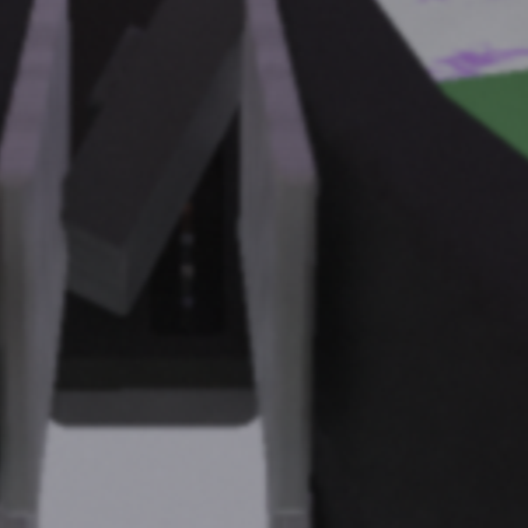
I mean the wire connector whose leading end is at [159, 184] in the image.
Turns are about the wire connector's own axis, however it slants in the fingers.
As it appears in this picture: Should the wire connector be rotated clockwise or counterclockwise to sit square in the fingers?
counterclockwise

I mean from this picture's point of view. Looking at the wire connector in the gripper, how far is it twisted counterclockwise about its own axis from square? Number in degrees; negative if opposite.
-27

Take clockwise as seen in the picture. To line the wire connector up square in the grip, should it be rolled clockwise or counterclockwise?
counterclockwise

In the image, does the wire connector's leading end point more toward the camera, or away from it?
away
